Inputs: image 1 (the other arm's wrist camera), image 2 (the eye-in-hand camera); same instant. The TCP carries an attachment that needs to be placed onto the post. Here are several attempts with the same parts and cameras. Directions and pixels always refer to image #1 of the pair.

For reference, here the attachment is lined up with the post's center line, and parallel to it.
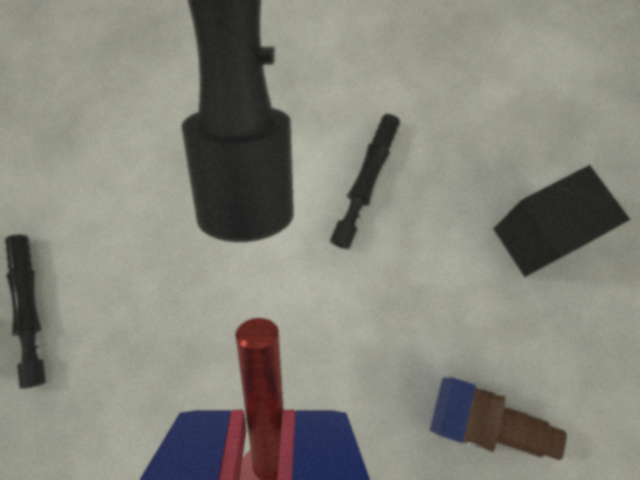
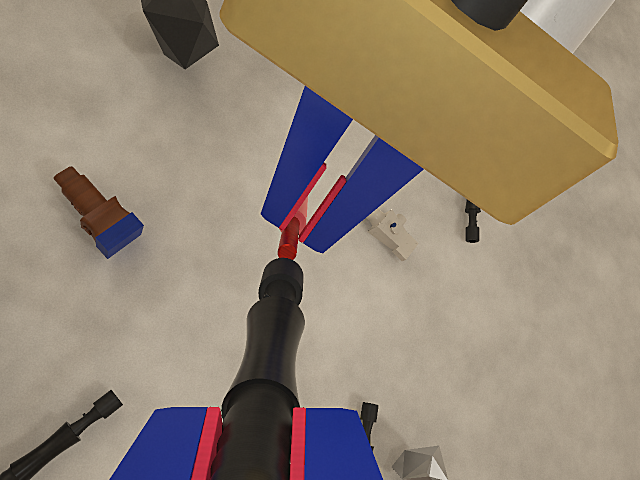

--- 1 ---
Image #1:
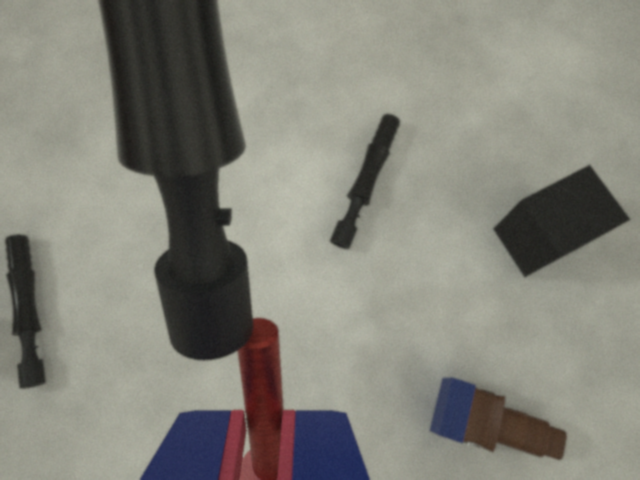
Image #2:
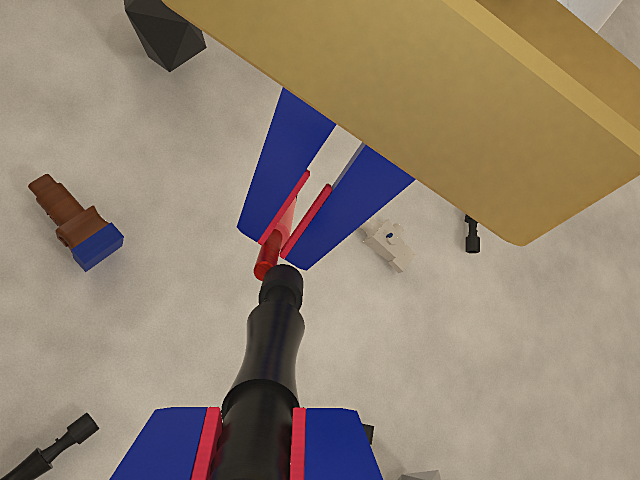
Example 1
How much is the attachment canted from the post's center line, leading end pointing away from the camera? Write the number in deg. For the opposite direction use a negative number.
+1
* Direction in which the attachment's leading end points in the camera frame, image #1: [-0.01, 0.83, 0.56]
